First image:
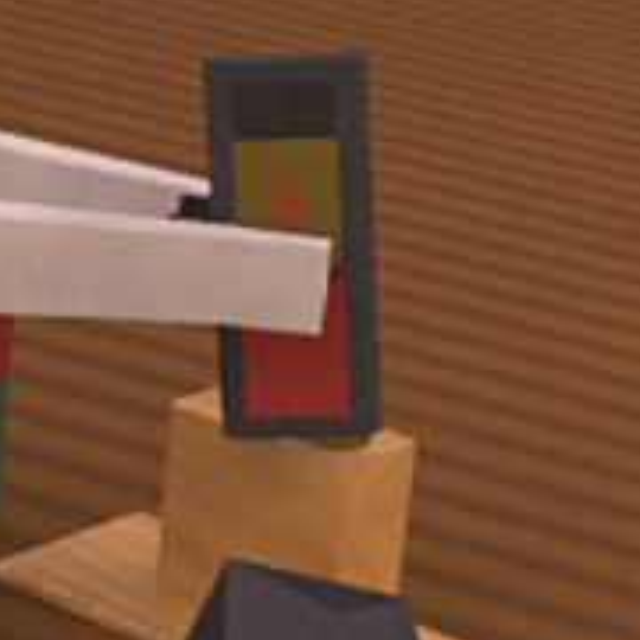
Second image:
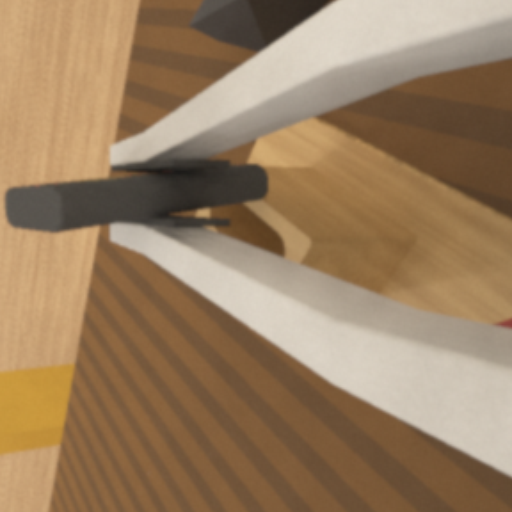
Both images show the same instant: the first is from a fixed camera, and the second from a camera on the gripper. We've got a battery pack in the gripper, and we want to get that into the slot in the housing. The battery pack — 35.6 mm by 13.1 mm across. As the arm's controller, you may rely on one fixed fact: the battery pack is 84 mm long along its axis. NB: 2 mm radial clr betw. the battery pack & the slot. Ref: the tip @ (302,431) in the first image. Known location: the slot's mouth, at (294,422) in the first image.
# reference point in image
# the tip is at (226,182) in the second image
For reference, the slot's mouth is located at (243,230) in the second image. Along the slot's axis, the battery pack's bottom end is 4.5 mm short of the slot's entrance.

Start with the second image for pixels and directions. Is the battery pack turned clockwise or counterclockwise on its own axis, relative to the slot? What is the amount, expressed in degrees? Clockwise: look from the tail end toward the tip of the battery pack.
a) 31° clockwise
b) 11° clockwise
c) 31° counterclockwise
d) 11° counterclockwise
c

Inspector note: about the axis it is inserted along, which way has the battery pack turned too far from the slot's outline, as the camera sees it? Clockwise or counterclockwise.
counterclockwise

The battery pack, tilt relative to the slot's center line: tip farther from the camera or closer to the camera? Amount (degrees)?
9° farther

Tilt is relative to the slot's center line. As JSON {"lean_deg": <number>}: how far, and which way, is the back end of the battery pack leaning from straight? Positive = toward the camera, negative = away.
{"lean_deg": 9}

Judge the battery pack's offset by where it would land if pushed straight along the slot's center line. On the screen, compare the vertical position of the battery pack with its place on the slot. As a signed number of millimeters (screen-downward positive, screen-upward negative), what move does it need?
+18 mm

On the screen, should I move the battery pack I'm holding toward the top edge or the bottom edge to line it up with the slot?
bottom

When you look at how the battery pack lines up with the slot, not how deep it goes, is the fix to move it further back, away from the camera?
No

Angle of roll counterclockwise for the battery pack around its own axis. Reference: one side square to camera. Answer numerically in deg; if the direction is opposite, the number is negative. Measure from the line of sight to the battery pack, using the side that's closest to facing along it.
-5

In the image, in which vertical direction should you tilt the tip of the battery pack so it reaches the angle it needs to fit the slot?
Down
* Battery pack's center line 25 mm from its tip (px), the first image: (297,321)
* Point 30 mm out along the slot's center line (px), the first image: (307,297)
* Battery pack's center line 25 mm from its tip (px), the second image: (176,189)
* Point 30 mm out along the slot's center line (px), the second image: (173,232)
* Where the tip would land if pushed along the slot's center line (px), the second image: (236,183)
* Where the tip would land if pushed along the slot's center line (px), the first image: (300,450)
